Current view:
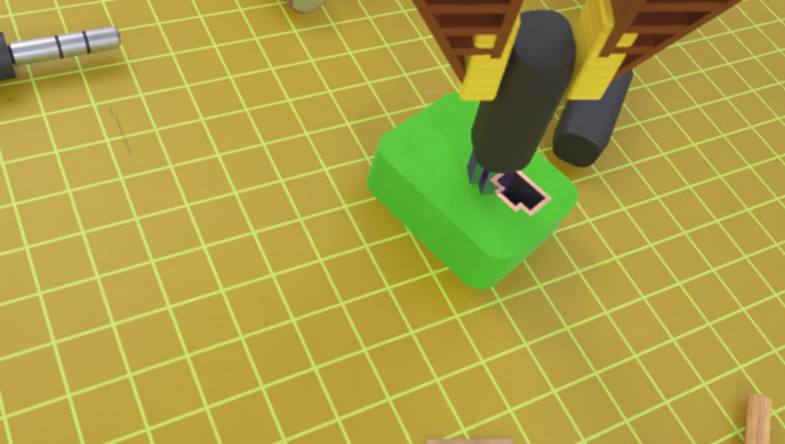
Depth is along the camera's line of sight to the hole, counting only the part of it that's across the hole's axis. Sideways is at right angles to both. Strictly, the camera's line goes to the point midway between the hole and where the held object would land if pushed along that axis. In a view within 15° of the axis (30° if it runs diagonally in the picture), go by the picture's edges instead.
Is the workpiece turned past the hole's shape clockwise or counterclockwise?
clockwise
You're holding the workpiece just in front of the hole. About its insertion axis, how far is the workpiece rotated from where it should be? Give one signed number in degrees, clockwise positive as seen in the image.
+37°
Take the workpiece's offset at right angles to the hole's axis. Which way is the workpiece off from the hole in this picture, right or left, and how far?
Left, 9.0 mm
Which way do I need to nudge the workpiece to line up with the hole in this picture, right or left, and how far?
Right, 9.0 mm
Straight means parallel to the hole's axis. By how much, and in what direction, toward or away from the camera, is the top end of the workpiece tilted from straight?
14° toward the camera
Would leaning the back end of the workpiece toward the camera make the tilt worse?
Yes
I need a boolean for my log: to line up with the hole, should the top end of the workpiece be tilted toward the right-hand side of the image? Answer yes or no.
yes
